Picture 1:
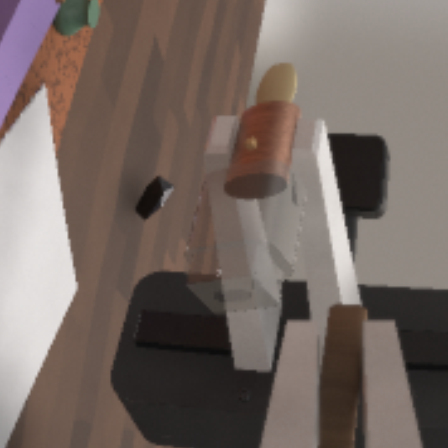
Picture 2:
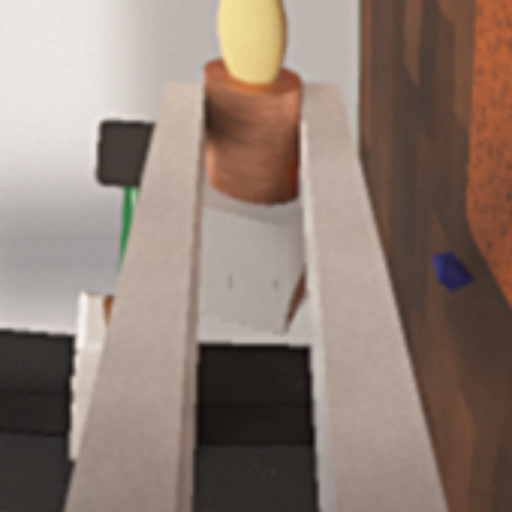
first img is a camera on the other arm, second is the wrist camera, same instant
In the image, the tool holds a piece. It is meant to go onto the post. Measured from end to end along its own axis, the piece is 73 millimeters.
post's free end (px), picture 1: (348, 306)
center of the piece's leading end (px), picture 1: (232, 295)
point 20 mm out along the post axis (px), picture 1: (357, 232)
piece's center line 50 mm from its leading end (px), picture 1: (267, 130)
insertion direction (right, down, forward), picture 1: [-0.10, 0.76, -0.65]
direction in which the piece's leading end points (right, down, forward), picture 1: [-0.10, 0.77, -0.63]
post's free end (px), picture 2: (122, 299)
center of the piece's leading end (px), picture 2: (253, 302)
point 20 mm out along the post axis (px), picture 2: (113, 230)
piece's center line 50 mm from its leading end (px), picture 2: (252, 102)
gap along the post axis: 1.9 mm
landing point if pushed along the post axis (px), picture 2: (253, 308)
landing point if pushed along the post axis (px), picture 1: (230, 303)
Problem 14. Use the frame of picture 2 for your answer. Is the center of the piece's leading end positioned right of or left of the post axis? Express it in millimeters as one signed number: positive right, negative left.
26.0
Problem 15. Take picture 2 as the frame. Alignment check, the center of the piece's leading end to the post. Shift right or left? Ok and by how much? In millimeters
left, 26.0 mm
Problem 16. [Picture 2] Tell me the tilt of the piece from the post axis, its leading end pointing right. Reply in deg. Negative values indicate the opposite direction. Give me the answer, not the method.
0.0
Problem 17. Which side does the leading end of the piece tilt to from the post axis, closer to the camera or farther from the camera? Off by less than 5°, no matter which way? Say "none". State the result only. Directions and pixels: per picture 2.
none
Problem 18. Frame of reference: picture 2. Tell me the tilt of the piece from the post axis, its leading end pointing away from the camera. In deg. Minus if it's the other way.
-0.9
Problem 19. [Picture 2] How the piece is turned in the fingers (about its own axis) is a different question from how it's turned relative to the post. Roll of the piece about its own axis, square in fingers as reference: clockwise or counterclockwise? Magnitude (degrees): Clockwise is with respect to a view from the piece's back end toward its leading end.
clockwise, 20.4°
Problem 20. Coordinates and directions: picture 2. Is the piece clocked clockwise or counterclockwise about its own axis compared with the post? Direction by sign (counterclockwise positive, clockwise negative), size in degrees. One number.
-20.4
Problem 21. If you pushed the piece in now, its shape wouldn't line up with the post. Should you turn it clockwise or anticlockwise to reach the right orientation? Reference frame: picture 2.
Turn it anticlockwise.
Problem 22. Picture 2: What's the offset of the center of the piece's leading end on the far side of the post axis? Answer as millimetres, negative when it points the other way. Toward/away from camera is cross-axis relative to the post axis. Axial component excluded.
-4.4
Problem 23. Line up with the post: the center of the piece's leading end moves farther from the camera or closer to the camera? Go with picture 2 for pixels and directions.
farther
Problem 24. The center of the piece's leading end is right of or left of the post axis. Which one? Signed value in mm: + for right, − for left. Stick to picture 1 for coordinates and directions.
-25.5
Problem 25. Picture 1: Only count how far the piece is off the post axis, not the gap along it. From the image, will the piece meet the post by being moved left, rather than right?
No
